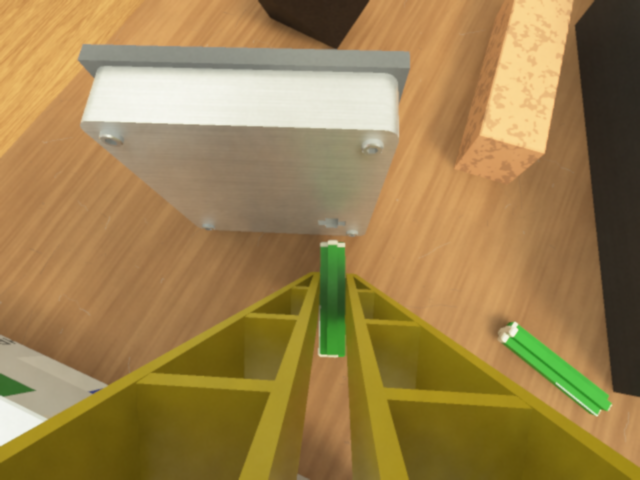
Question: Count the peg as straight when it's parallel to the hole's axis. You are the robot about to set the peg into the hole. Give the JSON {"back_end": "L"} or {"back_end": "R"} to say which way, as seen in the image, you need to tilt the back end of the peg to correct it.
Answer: {"back_end": "L"}
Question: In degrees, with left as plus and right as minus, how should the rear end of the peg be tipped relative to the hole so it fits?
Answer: +2°
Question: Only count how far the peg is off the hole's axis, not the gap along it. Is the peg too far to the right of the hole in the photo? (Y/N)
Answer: Y
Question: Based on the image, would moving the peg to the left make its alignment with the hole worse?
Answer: No
